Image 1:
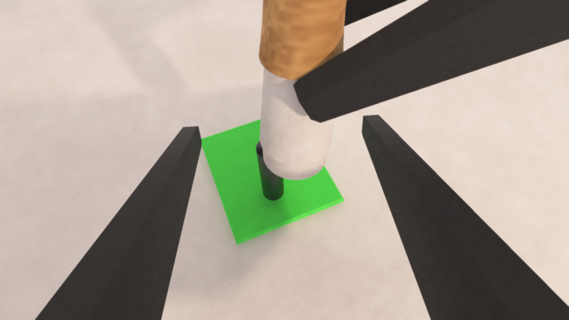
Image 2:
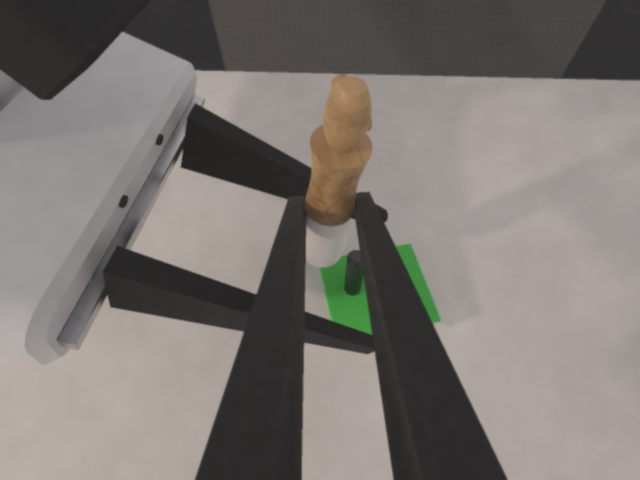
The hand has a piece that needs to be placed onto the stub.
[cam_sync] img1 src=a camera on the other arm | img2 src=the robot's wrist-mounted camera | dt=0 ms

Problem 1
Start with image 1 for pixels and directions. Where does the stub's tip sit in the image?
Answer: [268, 145]

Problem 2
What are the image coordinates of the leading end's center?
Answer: [294, 154]

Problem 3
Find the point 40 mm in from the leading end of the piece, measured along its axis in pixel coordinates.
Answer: [302, 37]

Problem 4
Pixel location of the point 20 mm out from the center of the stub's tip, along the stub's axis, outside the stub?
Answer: [265, 110]

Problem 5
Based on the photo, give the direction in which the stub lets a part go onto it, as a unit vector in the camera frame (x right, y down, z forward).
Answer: [0.02, 0.54, 0.84]

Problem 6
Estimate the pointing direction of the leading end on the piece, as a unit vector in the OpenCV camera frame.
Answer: [-0.02, 0.63, 0.77]

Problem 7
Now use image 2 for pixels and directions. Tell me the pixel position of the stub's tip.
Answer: [356, 256]

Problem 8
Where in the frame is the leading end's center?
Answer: [321, 248]

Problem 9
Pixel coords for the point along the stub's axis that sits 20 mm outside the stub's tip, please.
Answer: [359, 235]

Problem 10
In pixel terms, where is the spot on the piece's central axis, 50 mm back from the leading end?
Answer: [334, 181]

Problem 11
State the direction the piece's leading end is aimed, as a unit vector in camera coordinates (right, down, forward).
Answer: [-0.12, 0.50, 0.86]

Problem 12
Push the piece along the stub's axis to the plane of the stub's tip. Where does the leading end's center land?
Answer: [321, 267]

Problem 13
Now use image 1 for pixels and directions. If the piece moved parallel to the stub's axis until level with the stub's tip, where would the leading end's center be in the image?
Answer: [294, 182]

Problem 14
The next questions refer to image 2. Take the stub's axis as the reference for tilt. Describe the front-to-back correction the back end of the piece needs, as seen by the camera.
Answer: Leaning away from the camera

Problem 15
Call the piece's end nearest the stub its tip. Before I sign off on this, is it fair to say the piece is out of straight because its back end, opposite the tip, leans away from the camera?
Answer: No

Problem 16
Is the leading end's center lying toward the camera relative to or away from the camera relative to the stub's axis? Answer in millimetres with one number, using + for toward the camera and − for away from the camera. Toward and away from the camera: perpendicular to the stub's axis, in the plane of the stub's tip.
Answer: +7

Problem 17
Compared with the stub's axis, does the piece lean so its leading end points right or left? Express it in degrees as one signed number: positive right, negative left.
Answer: -6.2

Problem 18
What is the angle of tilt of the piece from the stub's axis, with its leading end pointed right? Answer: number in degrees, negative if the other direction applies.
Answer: -6.2
